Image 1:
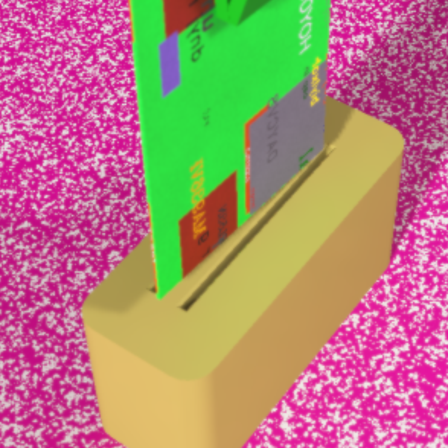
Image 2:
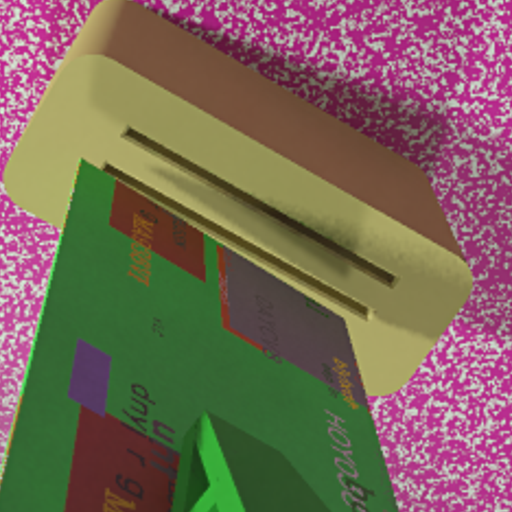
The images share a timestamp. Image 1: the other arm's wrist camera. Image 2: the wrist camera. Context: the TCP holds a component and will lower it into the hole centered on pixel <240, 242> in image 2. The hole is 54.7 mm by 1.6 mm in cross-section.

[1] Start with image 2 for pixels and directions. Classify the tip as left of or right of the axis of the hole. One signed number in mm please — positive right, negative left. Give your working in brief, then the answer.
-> Tip at (214, 241), hole at (240, 242)
Gap along the axis ≈ 5.5 mm
Pushed straight in, it lands at (215, 226)
Its miss has a component of 24.8 px left
Scale that way ≈ 5.71 px/mm
Offset = 24.8 / 5.71 = 4.3 mm
Answer: -4.3

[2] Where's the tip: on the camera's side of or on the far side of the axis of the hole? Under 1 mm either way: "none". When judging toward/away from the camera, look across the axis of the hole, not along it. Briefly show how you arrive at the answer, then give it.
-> Image 2: tip at (214, 241), hole at (240, 242)
Image 1: tip at (244, 220), hole at (260, 222)
Let g be the gap along the axis, d the offset away from image 2's camera, and s the offset to the right in image 2
s ≈ -4.3 mm
In image 2 it looks -0.3 mm out along the axis: 0.45 g + 0.89 d + 0.02 s = -0.3
In image 1 it looks 0.4 mm out along the axis: 0.65 g - 0.05 d + 0.76 s = 0.4
Solving: g = 5.4 mm, d = -3.0 mm
Answer: camera's side

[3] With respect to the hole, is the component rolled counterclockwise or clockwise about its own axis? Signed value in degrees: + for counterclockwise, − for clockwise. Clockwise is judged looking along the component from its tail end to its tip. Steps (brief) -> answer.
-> Across its tip, its midline runs from (87, 163) to (336, 315)
Matched to the hole, that would run from (82, 170) to (341, 309)
So it's rolled about 3° clockwise
Answer: -3

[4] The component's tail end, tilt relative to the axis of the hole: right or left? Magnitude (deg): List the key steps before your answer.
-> Tip at (214, 241)
30 mm back along its center line: (221, 340)
If it were straight, that would be at (212, 340)
The difference has a component of 8.6 px right
At about 7.08 px/mm, that's 8.6 / 7.08 = 1.2 mm
Its tail end leans asin(1.2 / 30) = 2° that way, so its tip points left
Answer: 2° right
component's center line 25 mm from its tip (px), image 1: (242, 132)
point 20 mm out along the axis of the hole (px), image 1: (260, 157)
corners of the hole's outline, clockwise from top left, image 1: (325, 146), (331, 149), (188, 306), (182, 302)
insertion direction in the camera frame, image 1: [0.01, 0.63, 0.77]
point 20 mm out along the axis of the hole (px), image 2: (241, 302)
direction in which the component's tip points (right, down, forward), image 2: [-0.04, -0.23, 0.97]
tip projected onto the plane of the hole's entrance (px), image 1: (244, 237)
